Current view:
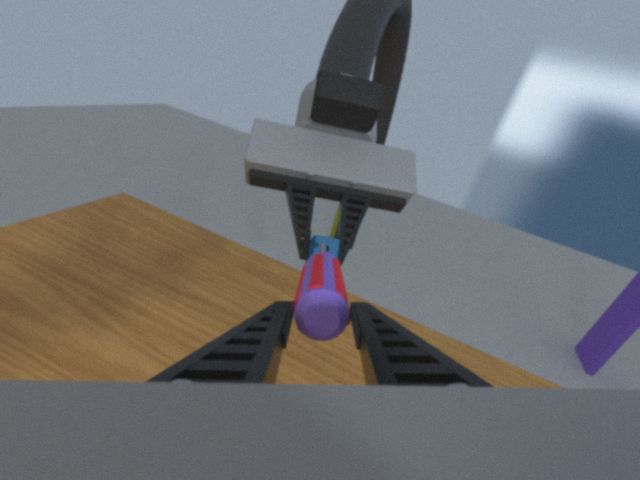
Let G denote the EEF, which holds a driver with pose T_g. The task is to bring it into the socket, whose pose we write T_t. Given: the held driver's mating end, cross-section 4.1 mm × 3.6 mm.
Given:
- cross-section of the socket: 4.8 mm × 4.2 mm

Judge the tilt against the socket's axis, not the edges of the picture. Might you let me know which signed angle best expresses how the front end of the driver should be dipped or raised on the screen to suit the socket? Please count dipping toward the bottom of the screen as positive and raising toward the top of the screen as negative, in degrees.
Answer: +21°

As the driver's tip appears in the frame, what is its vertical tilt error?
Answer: Tip tilted up

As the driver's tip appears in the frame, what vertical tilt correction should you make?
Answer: Tip tilted down

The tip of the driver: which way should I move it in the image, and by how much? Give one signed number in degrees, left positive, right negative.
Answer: 8°

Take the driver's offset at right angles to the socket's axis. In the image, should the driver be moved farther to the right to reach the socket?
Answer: Yes

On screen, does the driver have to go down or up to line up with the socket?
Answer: Down

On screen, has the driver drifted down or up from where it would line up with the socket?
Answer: Up
